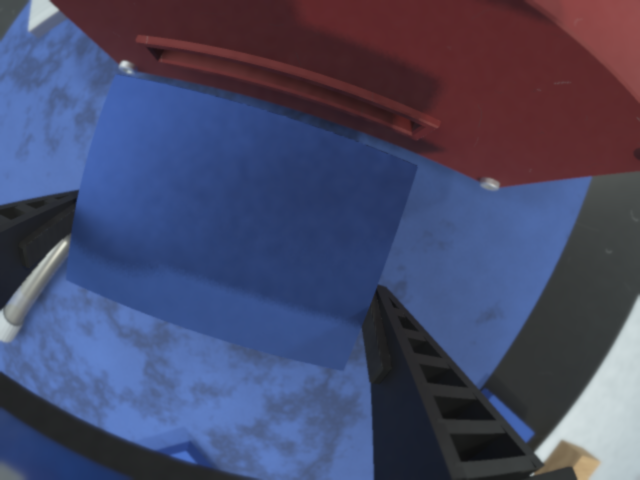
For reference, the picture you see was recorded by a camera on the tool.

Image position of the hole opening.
(279, 82)
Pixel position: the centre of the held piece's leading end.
(260, 112)
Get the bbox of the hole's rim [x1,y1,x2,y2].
[148, 48, 422, 134]
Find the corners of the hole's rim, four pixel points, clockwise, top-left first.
(148, 48), (422, 126), (410, 134), (158, 60)
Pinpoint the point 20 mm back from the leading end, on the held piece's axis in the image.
(228, 206)
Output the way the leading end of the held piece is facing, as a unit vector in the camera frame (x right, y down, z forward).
[0.32, -0.94, -0.11]
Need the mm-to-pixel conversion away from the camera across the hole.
1.7
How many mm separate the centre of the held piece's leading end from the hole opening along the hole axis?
10.2 mm
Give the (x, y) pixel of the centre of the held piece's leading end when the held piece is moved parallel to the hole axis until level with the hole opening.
(277, 69)
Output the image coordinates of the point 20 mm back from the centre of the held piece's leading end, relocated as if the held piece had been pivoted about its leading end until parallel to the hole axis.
(227, 206)
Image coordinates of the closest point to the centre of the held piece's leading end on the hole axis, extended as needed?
(263, 121)
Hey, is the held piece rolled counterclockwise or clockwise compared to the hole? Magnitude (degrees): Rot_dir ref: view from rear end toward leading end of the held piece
3° clockwise
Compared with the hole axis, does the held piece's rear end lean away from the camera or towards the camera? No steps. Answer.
Away
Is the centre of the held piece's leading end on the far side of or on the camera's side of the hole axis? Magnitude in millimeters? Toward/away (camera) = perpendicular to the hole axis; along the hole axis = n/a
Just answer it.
6.3 mm to the camera's side
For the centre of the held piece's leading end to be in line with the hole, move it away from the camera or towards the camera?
Away
